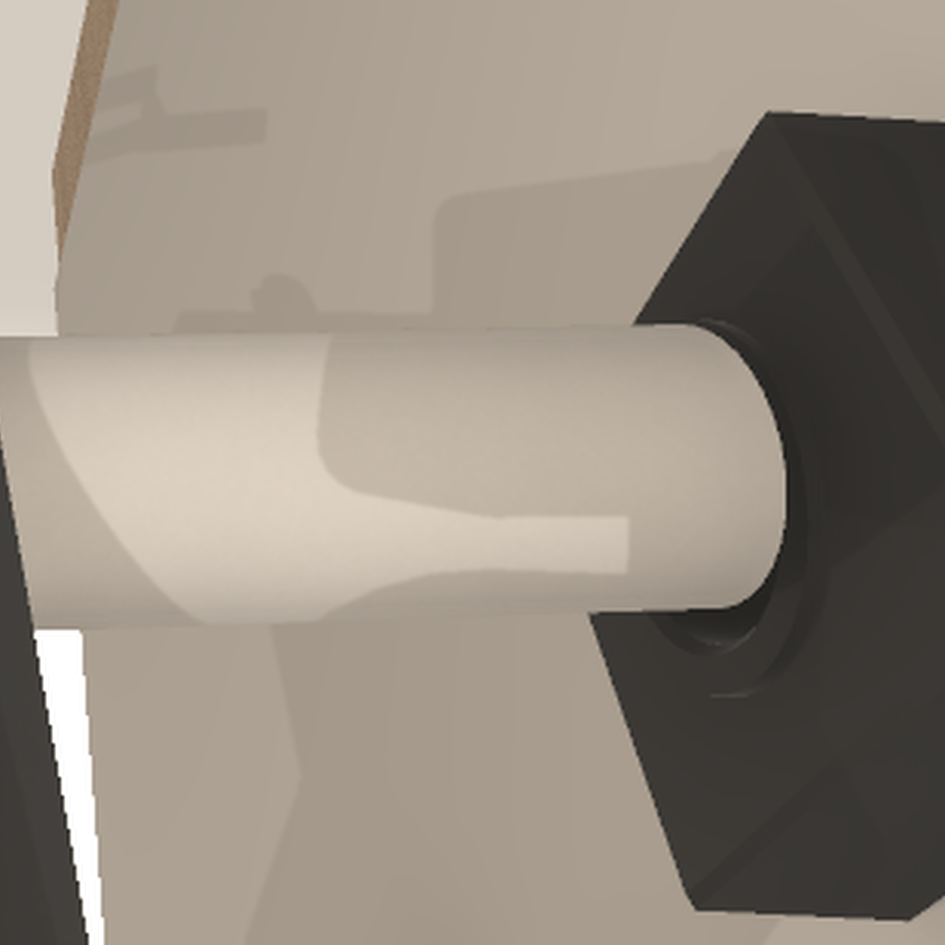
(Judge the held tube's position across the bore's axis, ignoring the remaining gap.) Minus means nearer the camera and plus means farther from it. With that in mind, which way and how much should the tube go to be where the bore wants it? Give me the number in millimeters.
+7.4 mm
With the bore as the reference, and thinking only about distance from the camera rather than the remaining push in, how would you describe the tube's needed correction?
Further from the camera
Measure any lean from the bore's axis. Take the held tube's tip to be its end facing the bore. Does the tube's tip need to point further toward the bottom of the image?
Yes
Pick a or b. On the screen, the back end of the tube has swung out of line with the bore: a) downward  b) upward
a
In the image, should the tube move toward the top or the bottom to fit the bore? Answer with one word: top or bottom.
bottom
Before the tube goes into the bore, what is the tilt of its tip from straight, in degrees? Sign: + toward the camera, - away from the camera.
-3°
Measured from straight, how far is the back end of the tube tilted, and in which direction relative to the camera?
3°, toward the camera
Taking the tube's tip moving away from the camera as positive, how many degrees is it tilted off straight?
3°
